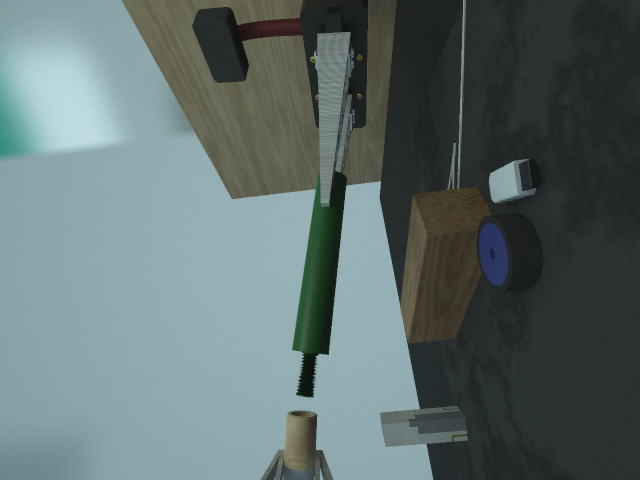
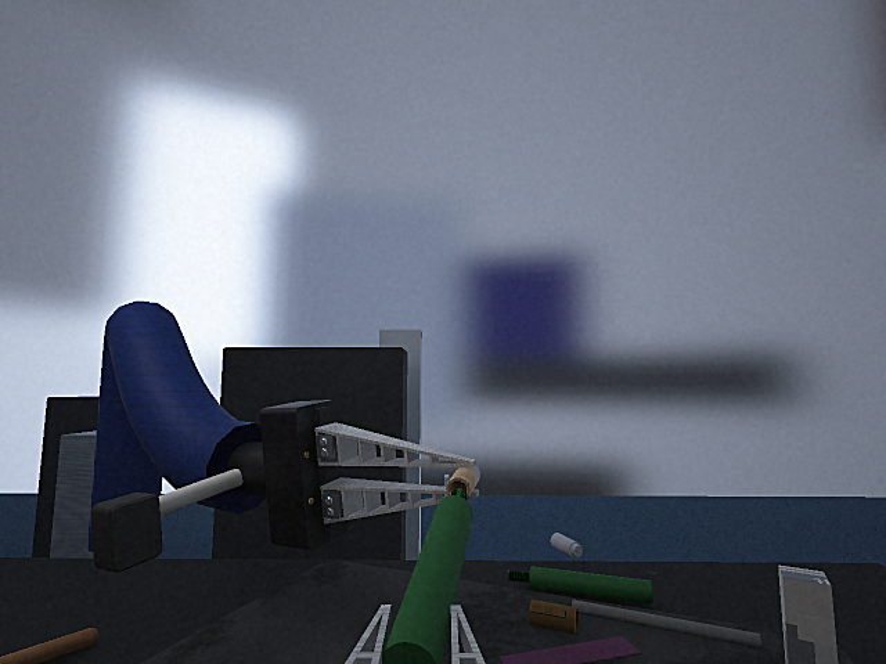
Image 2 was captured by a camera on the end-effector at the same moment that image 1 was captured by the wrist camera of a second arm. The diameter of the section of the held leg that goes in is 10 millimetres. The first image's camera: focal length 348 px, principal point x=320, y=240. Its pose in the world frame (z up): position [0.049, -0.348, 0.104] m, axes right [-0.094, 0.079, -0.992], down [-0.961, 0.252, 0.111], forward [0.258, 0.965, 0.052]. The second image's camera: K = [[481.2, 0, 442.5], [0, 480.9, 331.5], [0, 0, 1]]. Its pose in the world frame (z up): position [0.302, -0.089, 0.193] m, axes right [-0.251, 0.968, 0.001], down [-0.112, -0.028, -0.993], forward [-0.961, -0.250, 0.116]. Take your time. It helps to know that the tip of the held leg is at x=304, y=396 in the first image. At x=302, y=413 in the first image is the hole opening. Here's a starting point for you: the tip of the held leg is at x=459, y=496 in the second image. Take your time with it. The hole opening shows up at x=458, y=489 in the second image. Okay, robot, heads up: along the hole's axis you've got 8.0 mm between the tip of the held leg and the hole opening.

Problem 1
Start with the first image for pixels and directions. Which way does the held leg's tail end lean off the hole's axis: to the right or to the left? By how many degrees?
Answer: right, 5°

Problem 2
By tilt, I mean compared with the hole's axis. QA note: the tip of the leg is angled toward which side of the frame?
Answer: Left

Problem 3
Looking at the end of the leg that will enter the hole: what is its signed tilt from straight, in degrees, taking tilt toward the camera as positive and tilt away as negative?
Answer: 5°

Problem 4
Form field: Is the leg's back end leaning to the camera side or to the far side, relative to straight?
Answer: The back end leans 5° to the far side.

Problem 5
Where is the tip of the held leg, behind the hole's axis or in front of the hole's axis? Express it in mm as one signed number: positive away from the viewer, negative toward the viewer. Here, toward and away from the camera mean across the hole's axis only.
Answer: 2.3

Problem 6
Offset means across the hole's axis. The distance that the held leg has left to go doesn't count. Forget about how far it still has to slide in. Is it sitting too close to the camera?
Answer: No
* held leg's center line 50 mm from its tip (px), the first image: x=316, y=300
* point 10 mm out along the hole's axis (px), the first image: x=303, y=392
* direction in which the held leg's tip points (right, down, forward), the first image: [-0.12, 0.94, -0.33]
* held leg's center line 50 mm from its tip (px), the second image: x=446, y=540
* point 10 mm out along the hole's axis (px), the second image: x=454, y=495
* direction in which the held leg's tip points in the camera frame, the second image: [0.16, -0.10, 0.98]
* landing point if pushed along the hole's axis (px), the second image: x=462, y=491
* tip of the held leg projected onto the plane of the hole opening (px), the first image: x=304, y=412
